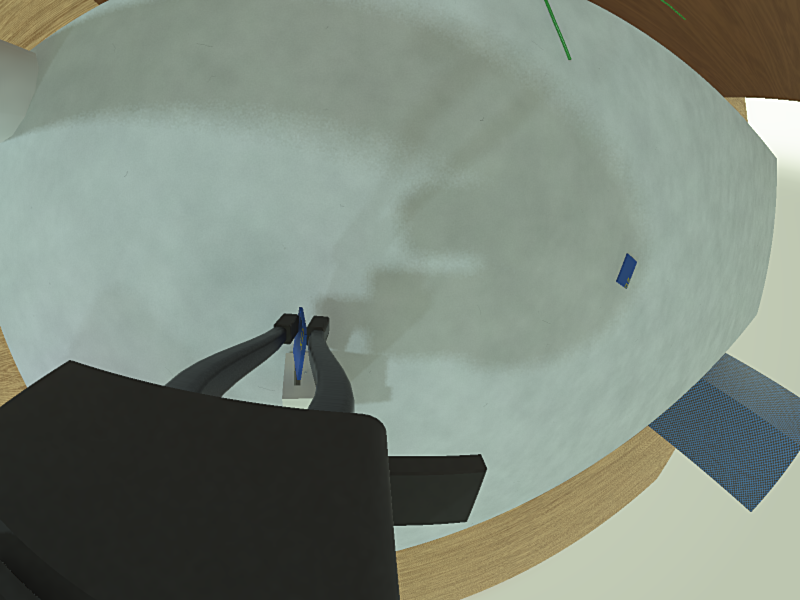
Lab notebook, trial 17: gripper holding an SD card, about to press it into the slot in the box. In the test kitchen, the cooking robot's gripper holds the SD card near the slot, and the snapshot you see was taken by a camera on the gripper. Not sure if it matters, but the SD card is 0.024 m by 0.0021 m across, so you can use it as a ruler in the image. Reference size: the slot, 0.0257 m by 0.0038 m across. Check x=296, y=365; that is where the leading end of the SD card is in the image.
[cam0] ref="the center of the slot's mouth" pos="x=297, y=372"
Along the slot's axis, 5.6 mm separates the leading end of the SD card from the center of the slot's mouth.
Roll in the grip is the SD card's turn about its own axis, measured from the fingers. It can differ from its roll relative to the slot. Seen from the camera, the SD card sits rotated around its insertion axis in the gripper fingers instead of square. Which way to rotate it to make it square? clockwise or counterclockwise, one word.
clockwise
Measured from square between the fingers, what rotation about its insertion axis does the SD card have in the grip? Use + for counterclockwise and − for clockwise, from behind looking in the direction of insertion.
18°
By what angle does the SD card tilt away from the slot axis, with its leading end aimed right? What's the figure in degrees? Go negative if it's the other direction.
-9
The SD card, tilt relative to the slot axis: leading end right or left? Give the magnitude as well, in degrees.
9° left
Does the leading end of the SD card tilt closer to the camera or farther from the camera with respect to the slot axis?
Farther
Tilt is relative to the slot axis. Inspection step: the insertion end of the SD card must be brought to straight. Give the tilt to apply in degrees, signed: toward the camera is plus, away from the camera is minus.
13°
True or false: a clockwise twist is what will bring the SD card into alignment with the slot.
True
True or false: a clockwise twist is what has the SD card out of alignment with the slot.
False
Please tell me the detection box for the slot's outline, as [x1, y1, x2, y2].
[293, 361, 300, 385]
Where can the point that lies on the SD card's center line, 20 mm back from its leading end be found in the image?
x=300, y=338
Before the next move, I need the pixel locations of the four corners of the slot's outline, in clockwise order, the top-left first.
x=294, y=361, x=300, y=361, x=300, y=385, x=293, y=385
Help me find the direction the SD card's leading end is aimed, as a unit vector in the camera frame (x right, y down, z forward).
[-0.30, 0.84, 0.45]
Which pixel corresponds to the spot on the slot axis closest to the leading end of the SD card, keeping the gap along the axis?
x=296, y=364
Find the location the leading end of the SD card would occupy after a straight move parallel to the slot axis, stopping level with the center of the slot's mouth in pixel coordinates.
x=297, y=373
